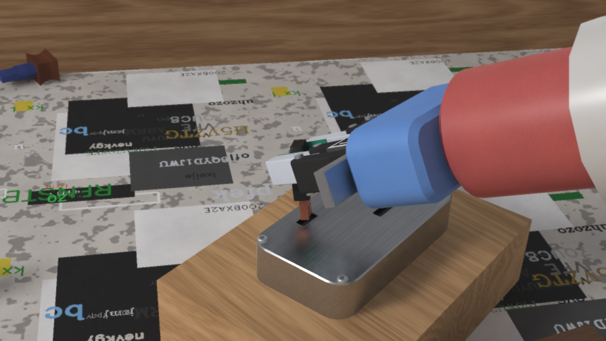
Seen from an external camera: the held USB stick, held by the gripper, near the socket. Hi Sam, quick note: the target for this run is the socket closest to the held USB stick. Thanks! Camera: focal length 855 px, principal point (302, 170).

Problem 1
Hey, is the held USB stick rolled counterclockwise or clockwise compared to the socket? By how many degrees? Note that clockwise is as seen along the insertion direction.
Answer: 30 degrees counterclockwise

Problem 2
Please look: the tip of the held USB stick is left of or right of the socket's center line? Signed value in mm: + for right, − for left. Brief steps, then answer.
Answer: Leading end at (306, 216), socket at (306, 219)
Gap along the axis ≈ 1.8 mm
Pushed straight in, it lands at (306, 218)
Its miss has a component of 0.4 px left
Scale that way ≈ 1.85 px/mm
Offset = 0.4 / 1.85 = 0.2 mm
Final answer: -0.2

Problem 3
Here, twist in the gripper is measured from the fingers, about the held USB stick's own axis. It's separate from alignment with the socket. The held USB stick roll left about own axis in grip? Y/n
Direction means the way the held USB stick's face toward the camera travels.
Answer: No

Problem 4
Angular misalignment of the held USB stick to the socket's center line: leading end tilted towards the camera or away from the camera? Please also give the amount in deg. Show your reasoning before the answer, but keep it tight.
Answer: If it were straight, the held USB stick would be seen about 55° from end-on
It's seen about 69° from end-on
Its top leans 69 - 55 = 14° away from the camera, so its leading end points towards the camera
Final answer: 14 degrees towards

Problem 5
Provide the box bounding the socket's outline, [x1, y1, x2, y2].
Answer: [295, 212, 317, 226]

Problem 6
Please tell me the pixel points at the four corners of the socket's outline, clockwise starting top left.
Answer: (295, 222), (309, 212), (317, 215), (303, 226)

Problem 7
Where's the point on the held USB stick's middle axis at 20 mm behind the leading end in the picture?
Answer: (302, 181)

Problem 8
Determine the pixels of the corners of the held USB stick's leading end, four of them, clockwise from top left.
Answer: (303, 212), (312, 211), (309, 220), (300, 220)

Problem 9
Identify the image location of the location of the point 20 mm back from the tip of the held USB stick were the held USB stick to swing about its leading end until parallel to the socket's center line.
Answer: (307, 185)
